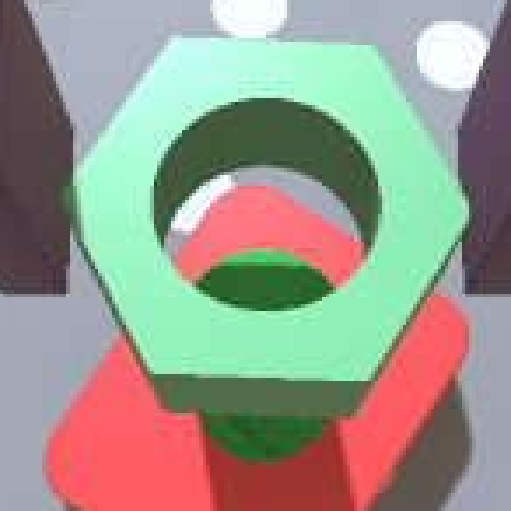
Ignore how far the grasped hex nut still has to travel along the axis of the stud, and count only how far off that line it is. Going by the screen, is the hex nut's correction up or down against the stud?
The correction is down on the screen.
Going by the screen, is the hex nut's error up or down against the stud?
The error is up on the screen.
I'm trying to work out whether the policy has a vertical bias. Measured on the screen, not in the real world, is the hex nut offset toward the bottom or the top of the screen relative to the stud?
Top
